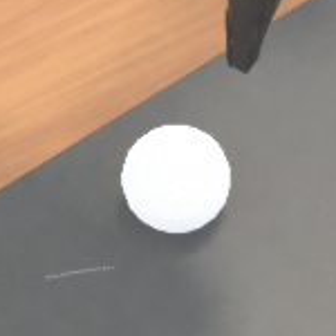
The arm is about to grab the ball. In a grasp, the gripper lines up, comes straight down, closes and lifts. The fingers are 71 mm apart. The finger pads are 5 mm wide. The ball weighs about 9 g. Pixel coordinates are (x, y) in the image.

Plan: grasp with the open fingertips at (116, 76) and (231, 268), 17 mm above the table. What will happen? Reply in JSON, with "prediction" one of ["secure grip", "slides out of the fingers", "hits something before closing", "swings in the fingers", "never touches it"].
{"prediction": "secure grip"}
